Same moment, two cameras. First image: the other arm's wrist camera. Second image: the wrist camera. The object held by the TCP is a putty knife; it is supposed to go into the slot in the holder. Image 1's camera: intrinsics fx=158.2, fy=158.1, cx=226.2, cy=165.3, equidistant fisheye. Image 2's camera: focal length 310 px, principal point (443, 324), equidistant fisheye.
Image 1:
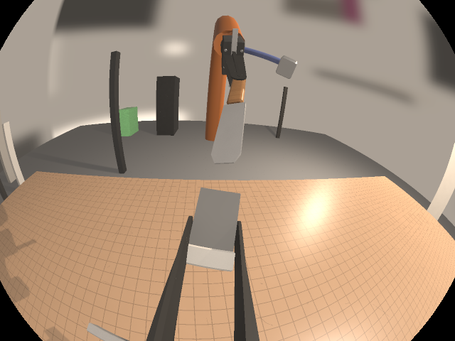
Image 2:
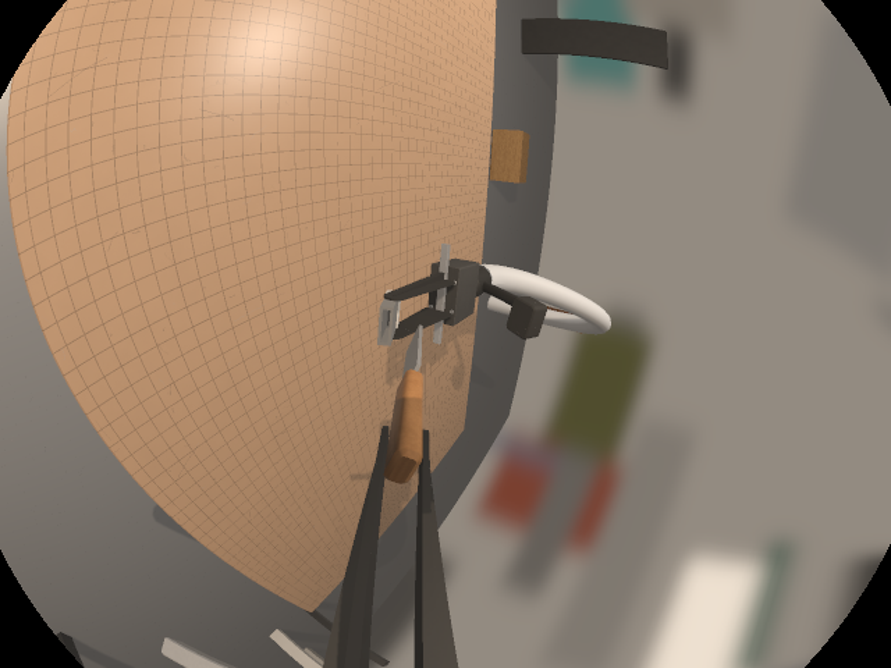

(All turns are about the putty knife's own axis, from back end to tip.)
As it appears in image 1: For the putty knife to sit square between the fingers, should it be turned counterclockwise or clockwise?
clockwise

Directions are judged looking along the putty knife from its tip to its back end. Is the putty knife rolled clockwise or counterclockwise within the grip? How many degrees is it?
18.7° counterclockwise

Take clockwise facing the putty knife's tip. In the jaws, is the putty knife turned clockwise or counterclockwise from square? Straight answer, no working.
counterclockwise

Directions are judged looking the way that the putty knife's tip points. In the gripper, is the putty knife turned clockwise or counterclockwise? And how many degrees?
18.7° clockwise
